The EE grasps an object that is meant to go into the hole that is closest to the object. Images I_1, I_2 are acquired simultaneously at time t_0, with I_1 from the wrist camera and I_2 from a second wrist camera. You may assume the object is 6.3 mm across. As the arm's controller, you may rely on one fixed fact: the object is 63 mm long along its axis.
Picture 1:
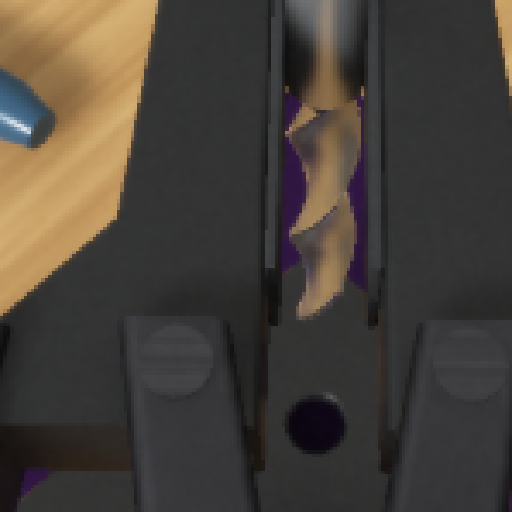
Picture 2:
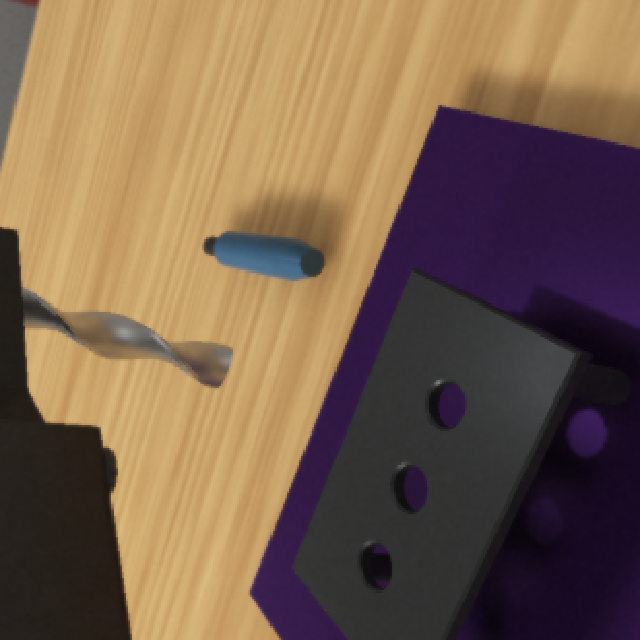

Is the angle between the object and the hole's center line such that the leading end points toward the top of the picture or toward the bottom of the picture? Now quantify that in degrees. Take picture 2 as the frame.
Down, 6°

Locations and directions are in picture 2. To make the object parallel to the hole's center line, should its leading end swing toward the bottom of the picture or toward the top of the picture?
Up

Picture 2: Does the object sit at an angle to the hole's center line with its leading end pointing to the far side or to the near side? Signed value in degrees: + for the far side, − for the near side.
-3

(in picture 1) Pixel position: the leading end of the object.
[320, 298]

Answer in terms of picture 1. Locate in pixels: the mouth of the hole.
[316, 422]

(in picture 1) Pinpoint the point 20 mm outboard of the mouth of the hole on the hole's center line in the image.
[316, 365]

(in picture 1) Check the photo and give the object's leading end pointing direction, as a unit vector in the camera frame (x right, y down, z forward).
[-0.01, 0.64, 0.77]

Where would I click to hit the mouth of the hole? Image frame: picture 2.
[444, 404]

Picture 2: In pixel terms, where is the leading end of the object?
[224, 368]

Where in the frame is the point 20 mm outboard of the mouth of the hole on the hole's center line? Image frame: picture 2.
[334, 387]

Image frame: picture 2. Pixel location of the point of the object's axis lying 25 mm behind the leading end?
[57, 320]

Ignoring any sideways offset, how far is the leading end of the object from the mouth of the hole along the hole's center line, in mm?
38.6 mm

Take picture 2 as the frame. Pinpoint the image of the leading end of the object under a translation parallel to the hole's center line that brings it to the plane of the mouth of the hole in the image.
[445, 402]

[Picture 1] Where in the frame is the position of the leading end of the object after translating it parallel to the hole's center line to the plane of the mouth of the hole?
[319, 421]
